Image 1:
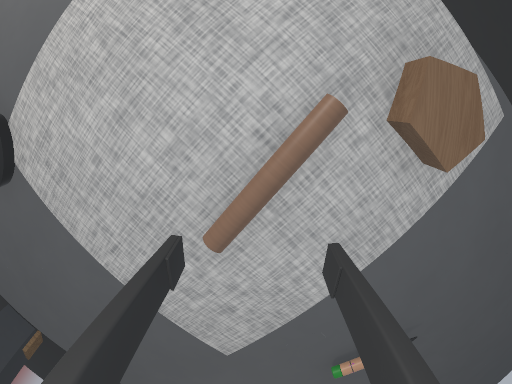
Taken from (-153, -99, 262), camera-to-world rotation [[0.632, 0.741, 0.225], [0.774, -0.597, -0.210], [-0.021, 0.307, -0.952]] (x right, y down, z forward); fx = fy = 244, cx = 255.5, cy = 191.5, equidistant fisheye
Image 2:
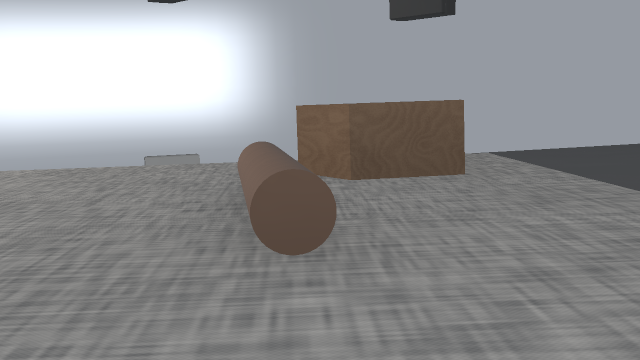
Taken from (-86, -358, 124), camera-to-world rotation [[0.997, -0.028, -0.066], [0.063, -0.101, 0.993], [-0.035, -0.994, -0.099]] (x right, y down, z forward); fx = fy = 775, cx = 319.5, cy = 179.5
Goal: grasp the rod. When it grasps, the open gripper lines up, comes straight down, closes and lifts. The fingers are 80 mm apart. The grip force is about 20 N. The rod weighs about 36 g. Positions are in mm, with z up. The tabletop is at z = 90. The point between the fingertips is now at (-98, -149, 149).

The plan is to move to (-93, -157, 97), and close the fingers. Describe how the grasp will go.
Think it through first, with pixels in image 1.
Open fingertips: (200, 227) and (304, 232)
Their height above the table: 7 mm
Way in: clear.
The fingers overlap it by 12 mm from their tips.
Width at the pads: 33 mm
Once gripped, the pads press on it head-on.
Weight: about 36 g
Center of mass: (271, 177), 53 mm horizontally from the middle of where it's gripped
The pads can hold that.
Answer: It's held firmly, and lifts cleanly.
